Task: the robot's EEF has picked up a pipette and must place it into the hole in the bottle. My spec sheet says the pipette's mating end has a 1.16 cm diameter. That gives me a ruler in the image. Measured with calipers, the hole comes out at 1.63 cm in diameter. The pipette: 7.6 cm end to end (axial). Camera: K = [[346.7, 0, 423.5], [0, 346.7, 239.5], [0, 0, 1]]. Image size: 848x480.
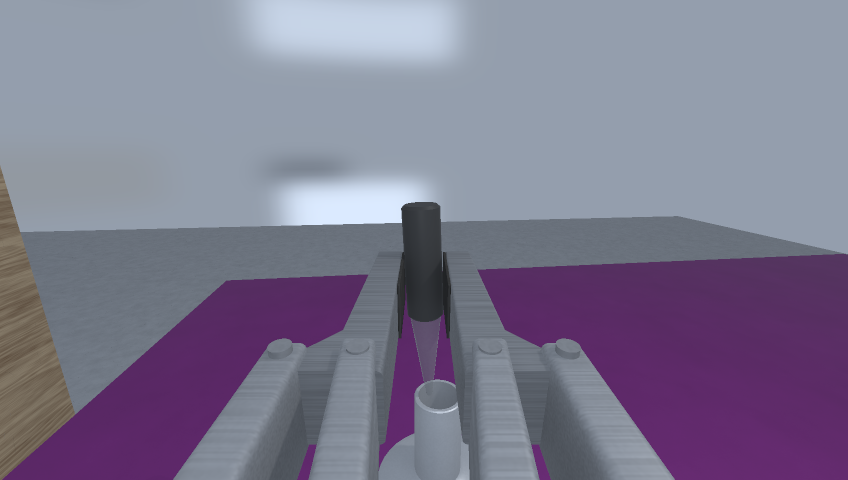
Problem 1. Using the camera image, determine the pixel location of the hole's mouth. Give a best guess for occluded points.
(438, 394)
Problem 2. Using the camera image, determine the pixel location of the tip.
(429, 393)
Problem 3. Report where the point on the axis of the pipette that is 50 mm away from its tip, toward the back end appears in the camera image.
(423, 276)
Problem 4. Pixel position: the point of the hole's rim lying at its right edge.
(458, 395)
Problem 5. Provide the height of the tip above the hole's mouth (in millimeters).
1.2 mm
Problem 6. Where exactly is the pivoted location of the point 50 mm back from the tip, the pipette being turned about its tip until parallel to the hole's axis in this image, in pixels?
(430, 276)
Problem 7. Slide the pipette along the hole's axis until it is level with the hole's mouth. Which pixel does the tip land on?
(429, 395)
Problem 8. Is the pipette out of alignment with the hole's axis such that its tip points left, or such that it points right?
right
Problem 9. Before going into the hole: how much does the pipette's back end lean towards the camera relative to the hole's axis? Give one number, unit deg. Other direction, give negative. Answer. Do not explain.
0
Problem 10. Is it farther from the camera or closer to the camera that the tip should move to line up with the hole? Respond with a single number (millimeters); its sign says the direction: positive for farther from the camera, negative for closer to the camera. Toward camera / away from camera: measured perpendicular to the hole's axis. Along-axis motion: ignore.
0.9
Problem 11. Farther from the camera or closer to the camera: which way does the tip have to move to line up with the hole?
farther
